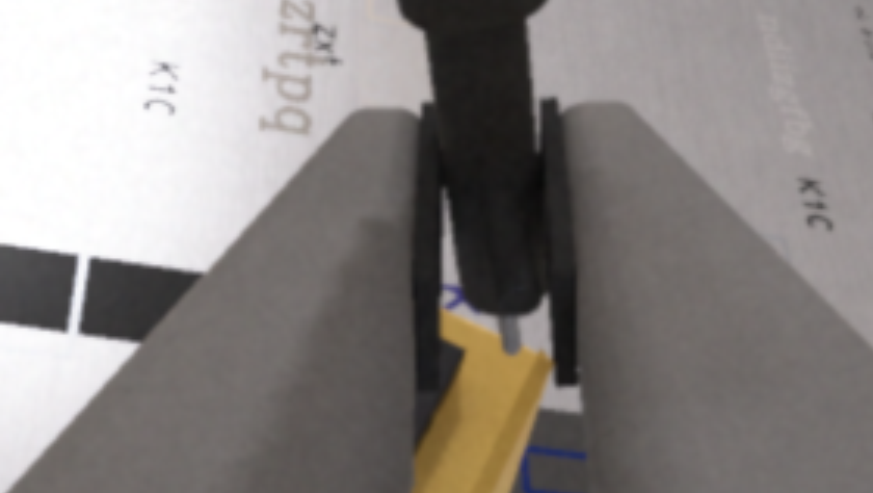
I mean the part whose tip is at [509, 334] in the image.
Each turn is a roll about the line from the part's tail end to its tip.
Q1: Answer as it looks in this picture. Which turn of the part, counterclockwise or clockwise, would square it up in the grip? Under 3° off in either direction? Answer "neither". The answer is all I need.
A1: clockwise
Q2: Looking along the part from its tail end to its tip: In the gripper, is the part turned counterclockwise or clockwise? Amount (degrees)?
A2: 8° counterclockwise
